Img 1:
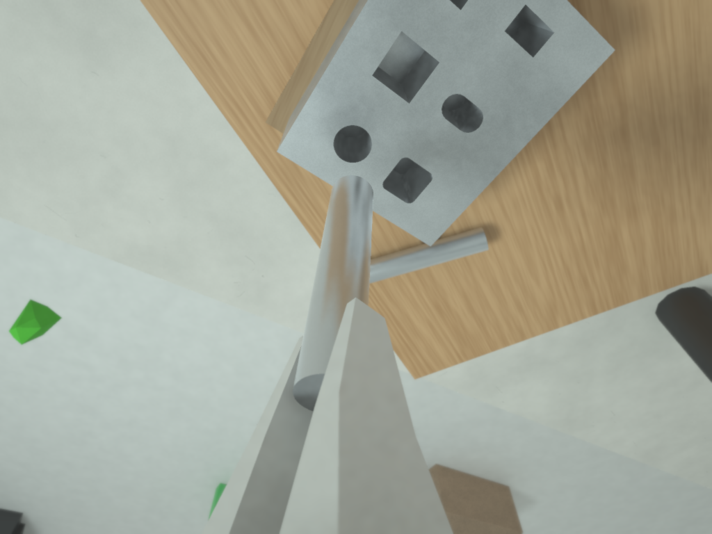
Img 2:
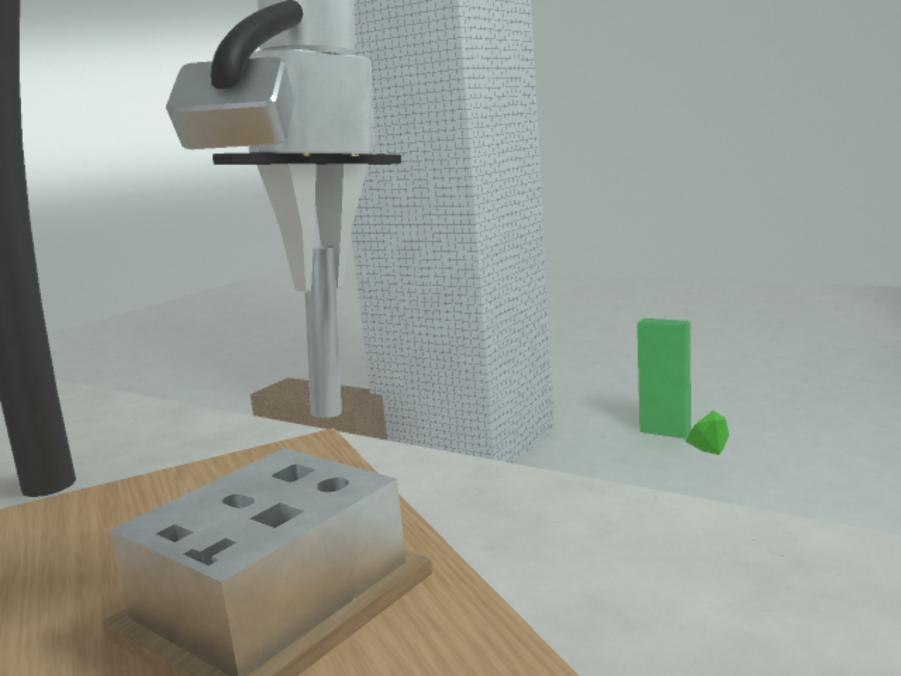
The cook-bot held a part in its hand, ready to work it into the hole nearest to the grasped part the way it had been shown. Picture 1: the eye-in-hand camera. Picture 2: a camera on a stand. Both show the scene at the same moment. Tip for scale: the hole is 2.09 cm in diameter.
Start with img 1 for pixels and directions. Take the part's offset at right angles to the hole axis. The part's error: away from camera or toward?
Away from the camera.

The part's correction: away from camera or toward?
Toward the camera.

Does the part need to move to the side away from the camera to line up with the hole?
No

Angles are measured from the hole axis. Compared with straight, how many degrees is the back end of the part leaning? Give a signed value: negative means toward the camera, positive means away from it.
+4°

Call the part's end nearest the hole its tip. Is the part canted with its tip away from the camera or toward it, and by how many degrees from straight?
Tip toward the camera, 4°

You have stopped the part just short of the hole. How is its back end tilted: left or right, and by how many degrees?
Left, 4°
